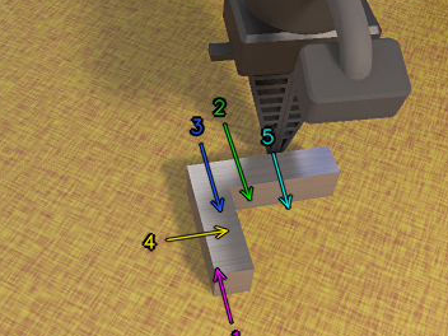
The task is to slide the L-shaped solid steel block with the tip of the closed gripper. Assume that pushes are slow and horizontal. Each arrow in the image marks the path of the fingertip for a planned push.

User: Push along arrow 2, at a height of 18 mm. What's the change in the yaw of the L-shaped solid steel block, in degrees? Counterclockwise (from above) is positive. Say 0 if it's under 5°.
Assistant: 0

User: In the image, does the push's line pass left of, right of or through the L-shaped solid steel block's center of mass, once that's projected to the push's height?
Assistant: Through it

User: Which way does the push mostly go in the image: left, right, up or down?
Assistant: down

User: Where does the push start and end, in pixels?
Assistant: From (224, 124) to (249, 199)
